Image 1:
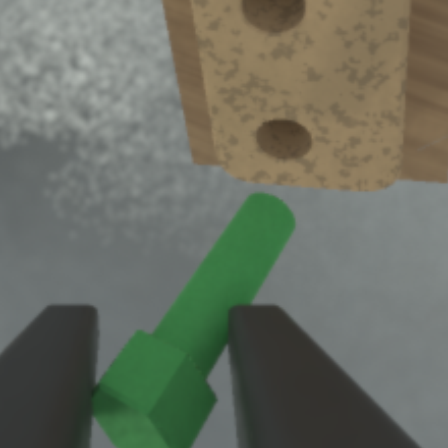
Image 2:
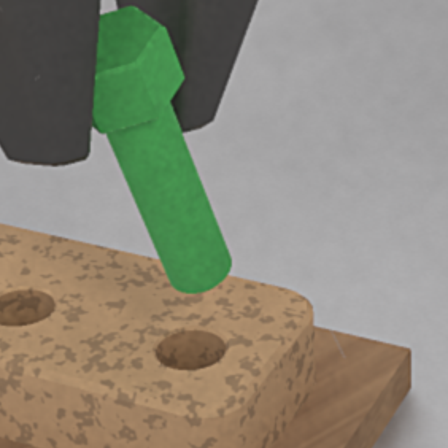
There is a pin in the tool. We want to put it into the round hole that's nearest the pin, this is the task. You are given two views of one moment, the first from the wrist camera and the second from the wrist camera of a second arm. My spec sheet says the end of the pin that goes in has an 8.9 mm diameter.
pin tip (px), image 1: (273,209)
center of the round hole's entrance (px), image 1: (283,141)
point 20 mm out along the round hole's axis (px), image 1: (269,233)
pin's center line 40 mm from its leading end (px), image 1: (135,422)
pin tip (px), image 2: (202,275)
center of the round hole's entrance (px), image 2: (190,347)
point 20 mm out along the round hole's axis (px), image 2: (182,223)
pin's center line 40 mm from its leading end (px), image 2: (109,49)
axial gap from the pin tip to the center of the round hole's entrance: 12.8 mm
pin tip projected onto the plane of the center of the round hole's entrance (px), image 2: (208,354)
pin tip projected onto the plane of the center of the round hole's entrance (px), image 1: (281,153)

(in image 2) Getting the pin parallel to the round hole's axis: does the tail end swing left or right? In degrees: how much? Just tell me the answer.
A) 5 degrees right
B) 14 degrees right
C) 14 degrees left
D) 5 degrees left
B

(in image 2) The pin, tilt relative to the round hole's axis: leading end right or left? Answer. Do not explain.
right

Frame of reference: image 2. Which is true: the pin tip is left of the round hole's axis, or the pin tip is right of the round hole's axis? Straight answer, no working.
right

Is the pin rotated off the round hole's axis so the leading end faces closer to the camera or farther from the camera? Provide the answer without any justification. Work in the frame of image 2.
farther

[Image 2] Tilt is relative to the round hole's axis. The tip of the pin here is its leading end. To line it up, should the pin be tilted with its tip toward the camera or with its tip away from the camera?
Tilt it 12° with its tip toward the camera.

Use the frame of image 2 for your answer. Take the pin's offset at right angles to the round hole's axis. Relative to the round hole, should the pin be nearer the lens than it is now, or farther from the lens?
Farther
